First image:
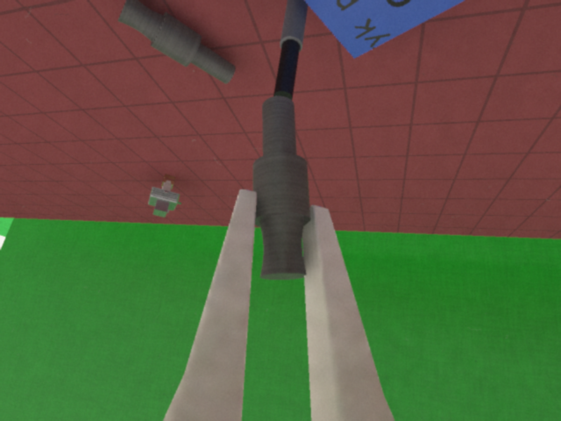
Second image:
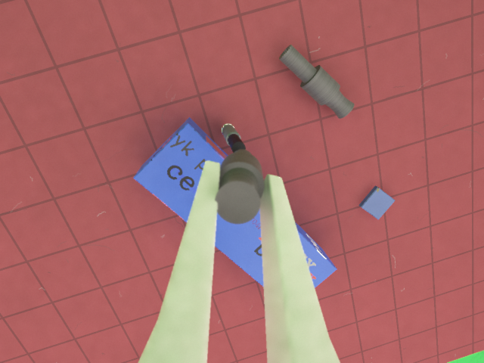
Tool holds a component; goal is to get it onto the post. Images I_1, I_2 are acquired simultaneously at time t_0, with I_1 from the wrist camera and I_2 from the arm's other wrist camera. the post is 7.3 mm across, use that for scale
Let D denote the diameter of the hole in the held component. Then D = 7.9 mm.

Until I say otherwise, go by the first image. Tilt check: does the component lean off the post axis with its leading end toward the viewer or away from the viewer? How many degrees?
toward, 1°

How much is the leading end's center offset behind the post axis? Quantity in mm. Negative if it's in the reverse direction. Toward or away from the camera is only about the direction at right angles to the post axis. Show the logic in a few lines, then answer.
The first image: leading end at (278, 105), post at (282, 97)
The second image: leading end at (242, 160), post at (238, 148)
Let g be the gap along the axis, d the offset away from the first image's camera, and s the offset to the right in the first image
s ≈ -1.2 mm
In the first image it looks 3.0 mm out along the axis: 0.78 g + 0.63 d = 3.0
In the second image it looks 6.0 mm out along the axis: 0.24 g - 0.79 d - 0.56 s = 6.0
Solving: g = 7.5 mm, d = -4.5 mm
Answer: -4.5

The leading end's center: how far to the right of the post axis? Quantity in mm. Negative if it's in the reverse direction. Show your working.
Leading end at (278, 105), post at (282, 97)
Gap along the axis ≈ 7.4 mm
Pushed straight on, it lands at (280, 89)
Its miss has a component of 3.3 px to the left
Scale that way ≈ 2.68 px/mm
Offset = 3.3 / 2.68 = 1.2 mm
Answer: -1.2

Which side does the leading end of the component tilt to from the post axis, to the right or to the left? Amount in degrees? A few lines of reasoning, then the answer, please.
Leading end at (278, 105)
50 mm back along its center line: (282, 241)
If it were straight, that would be at (256, 238)
The difference has a component of 25.9 px to the right
At about 3.23 px/mm, that's 25.9 / 3.23 = 8.0 mm
Its tail end leans asin(8.0 / 50) = 9° that way, so its leading end points to the left
Answer: left, 9°
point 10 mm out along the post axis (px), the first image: (279, 119)
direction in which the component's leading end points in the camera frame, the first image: [-0.03, -0.95, 0.33]
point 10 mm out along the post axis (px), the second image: (241, 152)
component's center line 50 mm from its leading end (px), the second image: (238, 191)
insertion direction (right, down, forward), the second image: [-0.13, -0.31, 0.94]
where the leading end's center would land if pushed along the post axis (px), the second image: (240, 156)
